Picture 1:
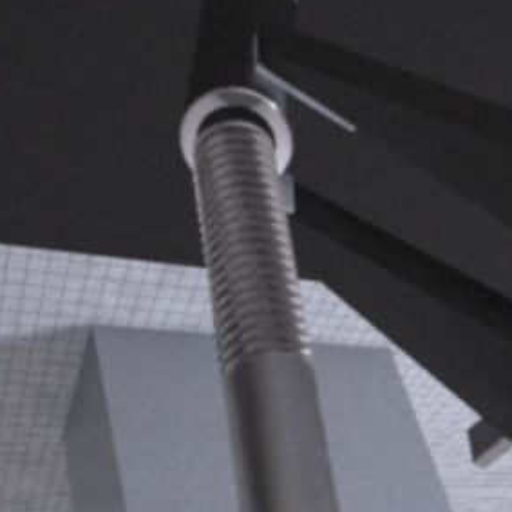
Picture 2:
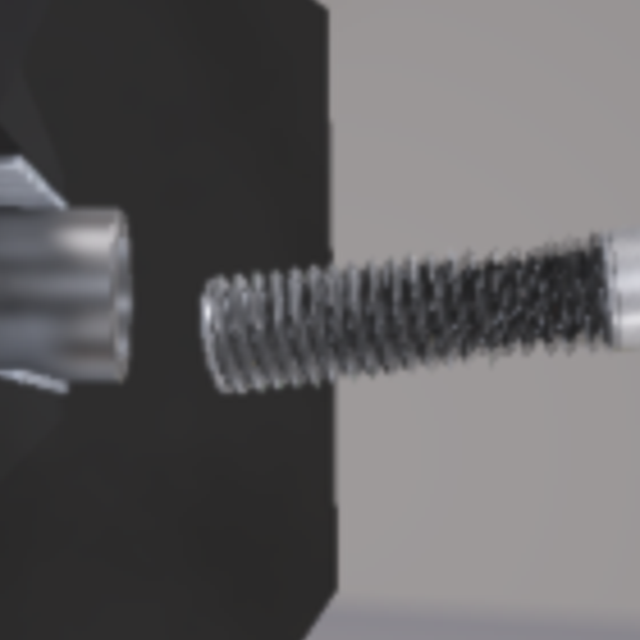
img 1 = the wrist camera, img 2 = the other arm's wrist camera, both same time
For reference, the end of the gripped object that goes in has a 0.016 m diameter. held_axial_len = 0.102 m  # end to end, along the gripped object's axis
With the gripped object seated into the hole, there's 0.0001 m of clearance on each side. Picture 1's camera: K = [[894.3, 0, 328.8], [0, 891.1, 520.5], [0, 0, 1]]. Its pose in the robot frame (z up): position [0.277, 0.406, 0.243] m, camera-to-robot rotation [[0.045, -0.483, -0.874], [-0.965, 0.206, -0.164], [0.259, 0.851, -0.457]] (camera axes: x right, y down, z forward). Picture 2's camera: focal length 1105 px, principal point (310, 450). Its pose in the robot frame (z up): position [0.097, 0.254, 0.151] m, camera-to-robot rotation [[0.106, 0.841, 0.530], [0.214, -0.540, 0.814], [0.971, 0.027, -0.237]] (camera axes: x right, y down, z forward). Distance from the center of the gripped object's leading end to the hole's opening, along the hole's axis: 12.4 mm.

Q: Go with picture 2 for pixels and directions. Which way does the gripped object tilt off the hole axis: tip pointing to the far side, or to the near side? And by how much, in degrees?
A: far side, 14 degrees
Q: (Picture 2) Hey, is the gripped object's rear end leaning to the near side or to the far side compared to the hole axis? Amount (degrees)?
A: near side, 14 degrees
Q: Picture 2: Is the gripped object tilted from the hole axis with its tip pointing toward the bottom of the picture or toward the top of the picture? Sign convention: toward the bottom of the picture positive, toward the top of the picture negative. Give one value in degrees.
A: 7
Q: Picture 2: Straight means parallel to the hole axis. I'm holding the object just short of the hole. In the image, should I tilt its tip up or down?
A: Up
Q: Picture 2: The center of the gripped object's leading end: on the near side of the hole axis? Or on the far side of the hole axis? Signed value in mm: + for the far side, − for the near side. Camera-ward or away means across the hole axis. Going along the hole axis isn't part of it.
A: 2
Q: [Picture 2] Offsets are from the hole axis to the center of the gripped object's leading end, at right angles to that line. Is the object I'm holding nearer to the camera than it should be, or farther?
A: It's farther than it should be.
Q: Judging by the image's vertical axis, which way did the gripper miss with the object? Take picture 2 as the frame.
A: Down
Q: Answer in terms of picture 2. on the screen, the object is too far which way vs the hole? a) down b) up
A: a
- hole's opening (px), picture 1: (236, 144)
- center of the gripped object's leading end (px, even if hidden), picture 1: (232, 151)
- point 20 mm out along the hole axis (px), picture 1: (230, 201)
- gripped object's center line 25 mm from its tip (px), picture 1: (249, 255)
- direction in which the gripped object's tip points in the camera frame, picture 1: [-0.16, -0.90, 0.40]
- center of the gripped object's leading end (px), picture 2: (217, 337)
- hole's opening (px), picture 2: (123, 296)
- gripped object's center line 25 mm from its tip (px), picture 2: (400, 315)
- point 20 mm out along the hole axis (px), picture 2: (274, 299)
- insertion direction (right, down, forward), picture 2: [-1.00, -0.01, -0.05]
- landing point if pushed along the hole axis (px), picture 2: (125, 335)
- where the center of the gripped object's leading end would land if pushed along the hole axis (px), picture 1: (236, 117)
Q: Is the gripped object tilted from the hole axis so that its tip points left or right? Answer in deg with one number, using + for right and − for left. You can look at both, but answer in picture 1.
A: -11
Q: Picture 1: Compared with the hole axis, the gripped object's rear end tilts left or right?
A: right
